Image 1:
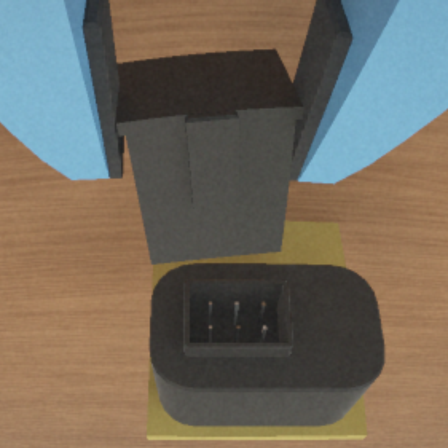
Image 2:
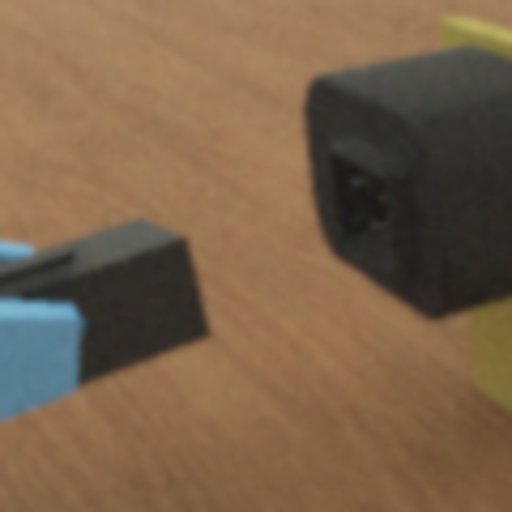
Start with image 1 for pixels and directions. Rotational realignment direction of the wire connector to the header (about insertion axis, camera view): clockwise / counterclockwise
clockwise

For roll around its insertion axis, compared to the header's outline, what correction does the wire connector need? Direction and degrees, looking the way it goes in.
Clockwise 6°

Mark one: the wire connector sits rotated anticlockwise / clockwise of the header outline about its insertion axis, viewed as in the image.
anticlockwise

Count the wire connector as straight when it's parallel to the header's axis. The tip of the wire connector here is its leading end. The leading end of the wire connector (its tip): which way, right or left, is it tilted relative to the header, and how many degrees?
Right, 2°

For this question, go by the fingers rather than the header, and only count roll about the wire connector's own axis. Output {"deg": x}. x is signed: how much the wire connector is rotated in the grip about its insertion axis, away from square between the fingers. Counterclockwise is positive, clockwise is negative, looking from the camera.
{"deg": 4}

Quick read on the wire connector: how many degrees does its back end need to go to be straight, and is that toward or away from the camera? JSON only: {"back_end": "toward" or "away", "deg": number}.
{"back_end": "toward", "deg": 4}

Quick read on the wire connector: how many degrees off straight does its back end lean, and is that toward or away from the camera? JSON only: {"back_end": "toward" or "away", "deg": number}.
{"back_end": "away", "deg": 4}

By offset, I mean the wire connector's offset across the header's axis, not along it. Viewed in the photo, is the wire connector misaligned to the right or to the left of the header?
Left

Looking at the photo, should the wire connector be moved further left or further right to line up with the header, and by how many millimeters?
Further right, 6.3 mm
